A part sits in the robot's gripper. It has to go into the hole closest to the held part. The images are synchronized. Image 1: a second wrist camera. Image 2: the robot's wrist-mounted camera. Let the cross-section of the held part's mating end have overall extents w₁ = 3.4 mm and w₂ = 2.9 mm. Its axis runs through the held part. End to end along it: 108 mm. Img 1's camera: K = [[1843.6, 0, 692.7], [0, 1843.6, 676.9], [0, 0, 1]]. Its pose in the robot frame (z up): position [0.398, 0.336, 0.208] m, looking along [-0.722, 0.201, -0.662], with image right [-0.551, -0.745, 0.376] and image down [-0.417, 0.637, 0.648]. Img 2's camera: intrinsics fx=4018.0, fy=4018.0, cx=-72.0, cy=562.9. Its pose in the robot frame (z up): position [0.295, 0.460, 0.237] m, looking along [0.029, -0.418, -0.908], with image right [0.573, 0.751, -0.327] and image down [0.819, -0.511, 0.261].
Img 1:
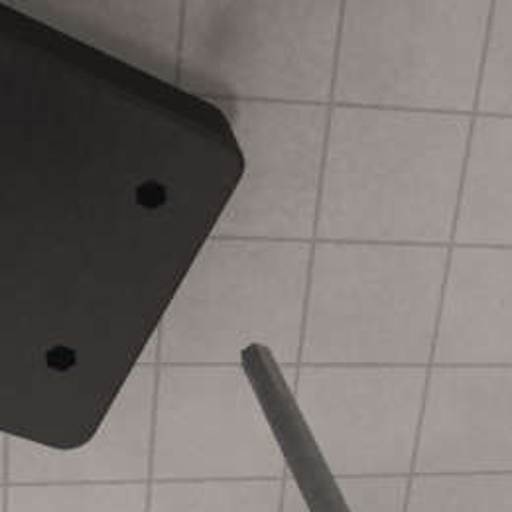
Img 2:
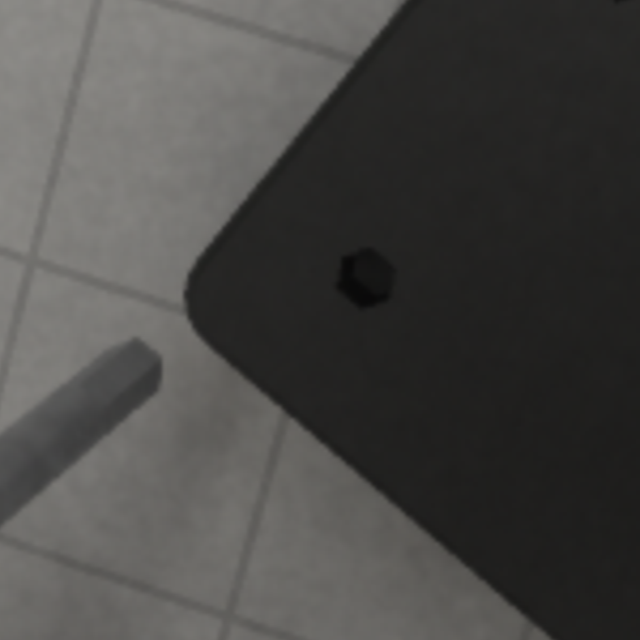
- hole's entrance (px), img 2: (365, 279)
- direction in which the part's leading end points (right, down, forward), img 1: [-0.40, -0.61, 0.68]
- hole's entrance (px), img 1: (151, 195)
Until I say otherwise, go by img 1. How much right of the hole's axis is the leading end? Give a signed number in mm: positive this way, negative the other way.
+4.0
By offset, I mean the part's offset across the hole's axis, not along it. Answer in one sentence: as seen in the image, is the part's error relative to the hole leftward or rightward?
Its error is rightward.
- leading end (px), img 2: (135, 367)
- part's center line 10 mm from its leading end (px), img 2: (73, 419)
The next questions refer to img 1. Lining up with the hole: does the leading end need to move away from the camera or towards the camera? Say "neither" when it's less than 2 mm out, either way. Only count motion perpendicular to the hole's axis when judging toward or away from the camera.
towards
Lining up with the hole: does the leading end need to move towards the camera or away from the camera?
towards
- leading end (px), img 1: (254, 355)
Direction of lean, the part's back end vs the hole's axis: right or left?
right
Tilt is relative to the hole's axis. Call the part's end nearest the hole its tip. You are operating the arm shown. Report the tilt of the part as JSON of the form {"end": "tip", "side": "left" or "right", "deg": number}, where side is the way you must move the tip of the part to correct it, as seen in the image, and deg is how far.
{"end": "tip", "side": "right", "deg": 2}
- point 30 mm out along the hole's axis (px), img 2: (233, 392)
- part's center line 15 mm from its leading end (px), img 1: (291, 431)
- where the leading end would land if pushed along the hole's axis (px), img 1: (191, 202)
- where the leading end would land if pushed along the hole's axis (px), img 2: (294, 245)
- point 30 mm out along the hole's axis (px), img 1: (203, 332)
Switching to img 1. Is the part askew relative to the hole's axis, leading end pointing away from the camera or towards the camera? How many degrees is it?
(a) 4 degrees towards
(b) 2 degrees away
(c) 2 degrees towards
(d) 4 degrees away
b
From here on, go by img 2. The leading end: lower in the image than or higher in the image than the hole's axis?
higher
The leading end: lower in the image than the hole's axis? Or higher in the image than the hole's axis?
higher
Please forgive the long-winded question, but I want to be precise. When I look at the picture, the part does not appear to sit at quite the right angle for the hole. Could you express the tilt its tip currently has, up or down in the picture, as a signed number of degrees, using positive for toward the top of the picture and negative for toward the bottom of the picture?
+2°
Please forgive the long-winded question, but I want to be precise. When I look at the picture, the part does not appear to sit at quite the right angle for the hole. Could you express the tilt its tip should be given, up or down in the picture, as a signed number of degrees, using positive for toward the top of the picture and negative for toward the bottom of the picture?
-2°
